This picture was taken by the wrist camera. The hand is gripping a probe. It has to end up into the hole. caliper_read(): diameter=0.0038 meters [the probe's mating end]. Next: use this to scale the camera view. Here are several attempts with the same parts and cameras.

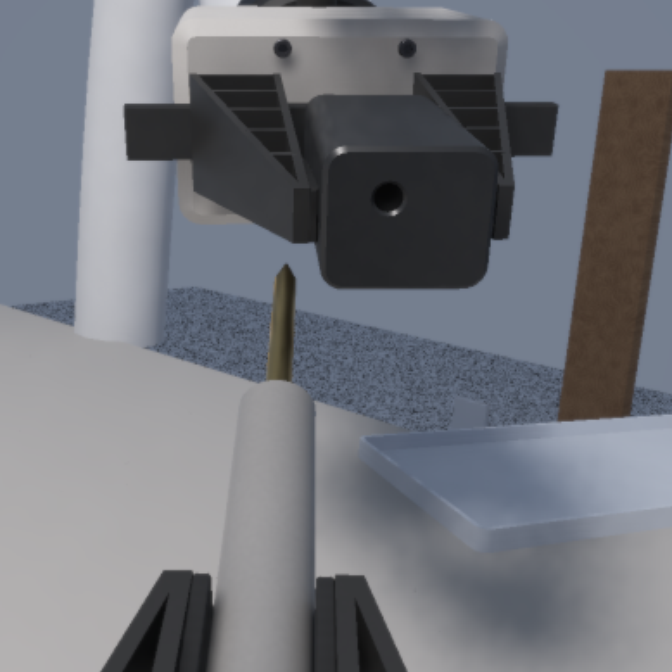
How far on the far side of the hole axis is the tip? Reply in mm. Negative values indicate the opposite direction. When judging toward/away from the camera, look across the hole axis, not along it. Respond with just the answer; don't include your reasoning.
5.4
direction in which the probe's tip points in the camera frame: [0.02, -0.53, 0.85]

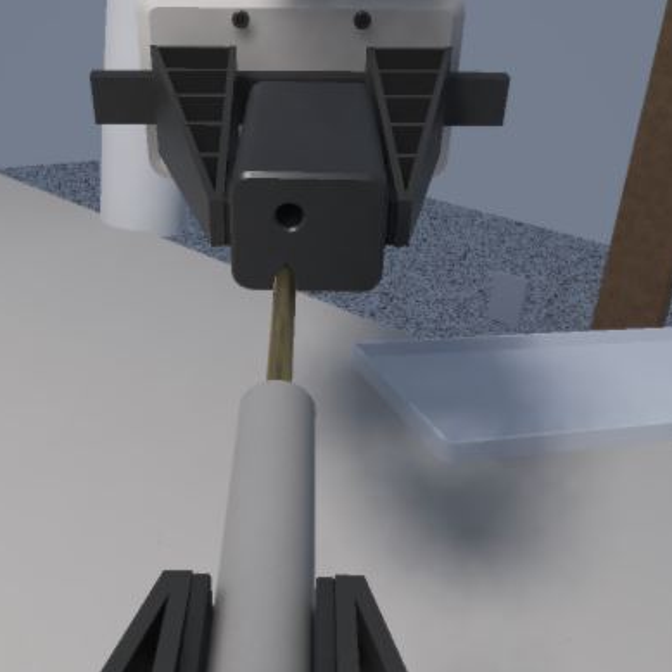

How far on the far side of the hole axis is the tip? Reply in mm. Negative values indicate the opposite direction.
0.0
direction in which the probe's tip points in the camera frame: [0.02, -0.53, 0.85]

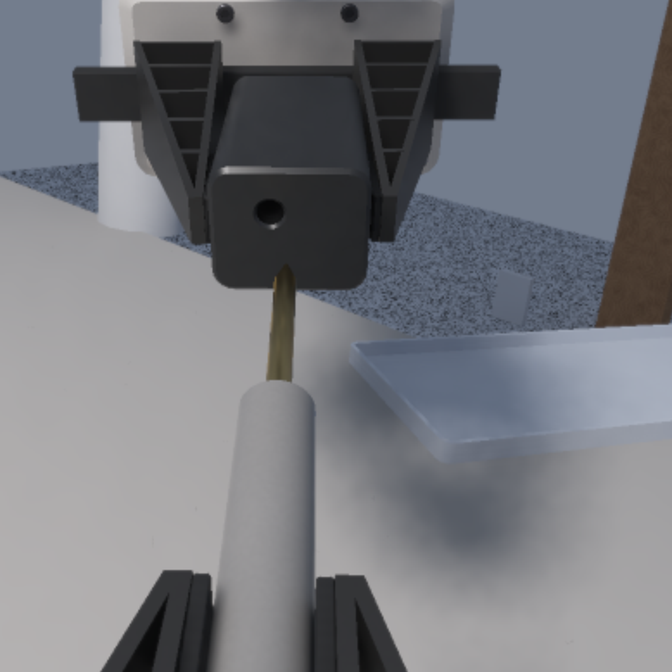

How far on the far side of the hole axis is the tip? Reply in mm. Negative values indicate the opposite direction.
2.2
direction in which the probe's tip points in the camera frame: [0.02, -0.53, 0.85]

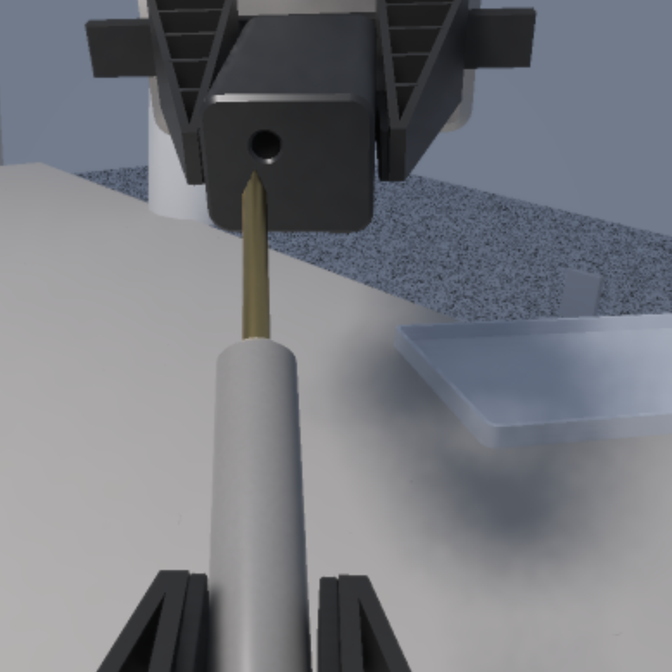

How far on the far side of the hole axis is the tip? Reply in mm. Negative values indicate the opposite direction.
-1.3
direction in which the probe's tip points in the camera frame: [-0.04, -0.74, 0.67]
